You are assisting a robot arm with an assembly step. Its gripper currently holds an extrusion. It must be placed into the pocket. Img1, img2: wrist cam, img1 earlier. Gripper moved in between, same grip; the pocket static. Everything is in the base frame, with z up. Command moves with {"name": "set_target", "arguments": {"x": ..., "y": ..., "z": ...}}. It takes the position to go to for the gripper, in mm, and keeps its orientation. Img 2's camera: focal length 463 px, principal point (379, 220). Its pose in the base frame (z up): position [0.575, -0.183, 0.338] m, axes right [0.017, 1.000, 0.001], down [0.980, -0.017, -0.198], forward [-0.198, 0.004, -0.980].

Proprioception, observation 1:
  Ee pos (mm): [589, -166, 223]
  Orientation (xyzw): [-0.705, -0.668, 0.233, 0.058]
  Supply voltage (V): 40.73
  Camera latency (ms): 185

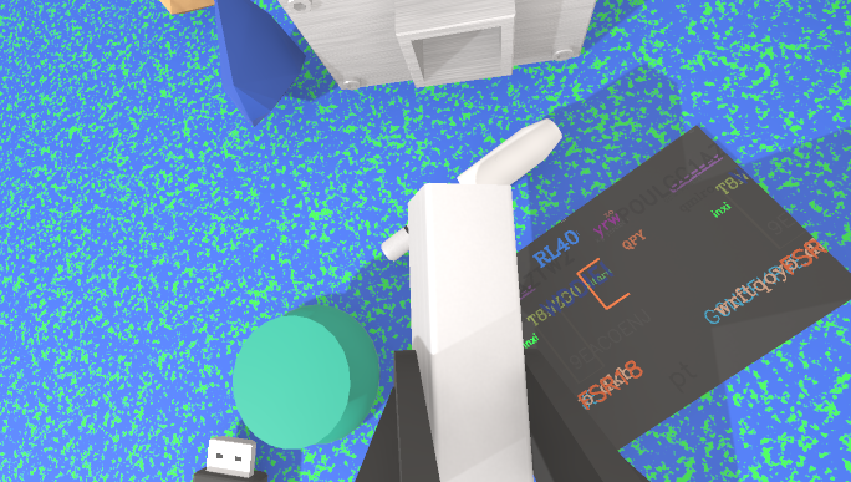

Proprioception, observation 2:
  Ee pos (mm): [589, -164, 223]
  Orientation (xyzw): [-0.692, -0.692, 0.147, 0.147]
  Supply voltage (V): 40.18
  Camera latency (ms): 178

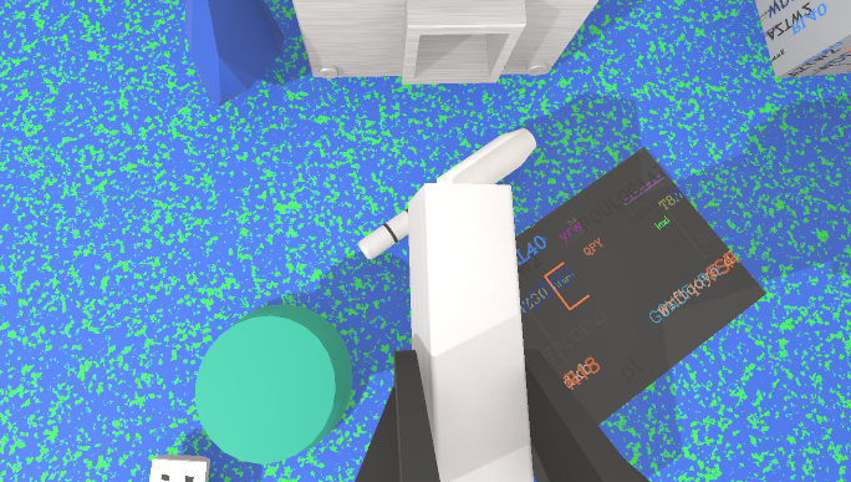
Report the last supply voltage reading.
40.18 V
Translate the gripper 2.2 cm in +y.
{"name": "set_target", "arguments": {"x": 589, "y": -142, "z": 223}}
